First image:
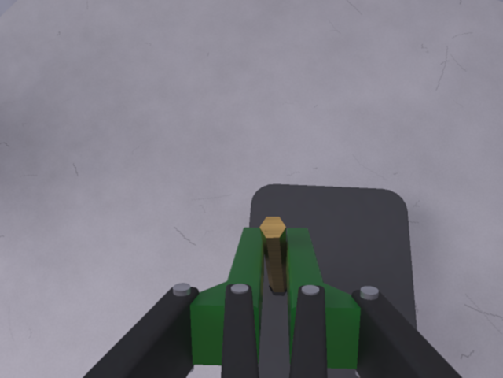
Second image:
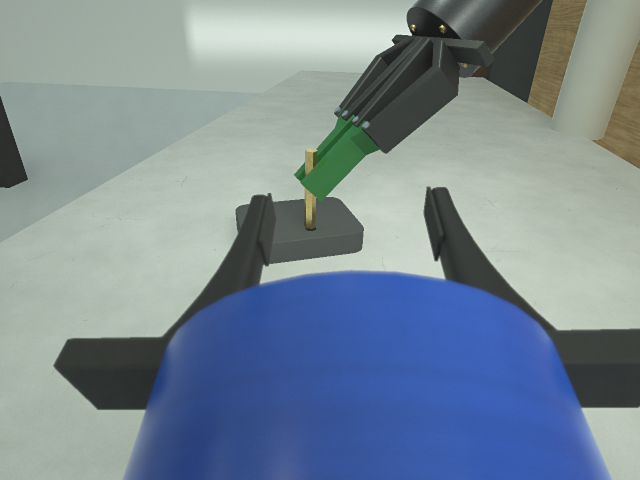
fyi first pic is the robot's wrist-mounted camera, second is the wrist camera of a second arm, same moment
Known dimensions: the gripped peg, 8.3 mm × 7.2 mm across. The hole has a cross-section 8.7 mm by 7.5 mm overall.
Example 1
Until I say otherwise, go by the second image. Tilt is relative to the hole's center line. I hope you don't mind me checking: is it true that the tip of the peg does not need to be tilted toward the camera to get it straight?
No

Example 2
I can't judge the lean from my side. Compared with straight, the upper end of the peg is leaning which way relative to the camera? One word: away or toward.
toward

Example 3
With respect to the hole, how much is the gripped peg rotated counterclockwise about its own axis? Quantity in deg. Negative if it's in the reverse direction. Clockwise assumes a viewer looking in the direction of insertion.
+2

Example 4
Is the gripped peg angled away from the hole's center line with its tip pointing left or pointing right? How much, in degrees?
0°
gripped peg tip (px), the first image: (279, 283)
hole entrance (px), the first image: (279, 286)
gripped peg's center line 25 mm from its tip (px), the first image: (276, 262)
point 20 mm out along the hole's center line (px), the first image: (279, 270)
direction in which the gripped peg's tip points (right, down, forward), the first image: [0.08, 0.48, 0.88]
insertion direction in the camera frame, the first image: [0.03, 0.47, 0.88]
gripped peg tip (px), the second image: (309, 226)
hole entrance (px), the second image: (310, 228)
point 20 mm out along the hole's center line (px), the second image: (311, 203)
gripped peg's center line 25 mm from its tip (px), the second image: (310, 194)
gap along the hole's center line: 2.1 mm
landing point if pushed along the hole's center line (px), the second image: (309, 228)
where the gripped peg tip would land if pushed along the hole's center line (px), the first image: (279, 285)
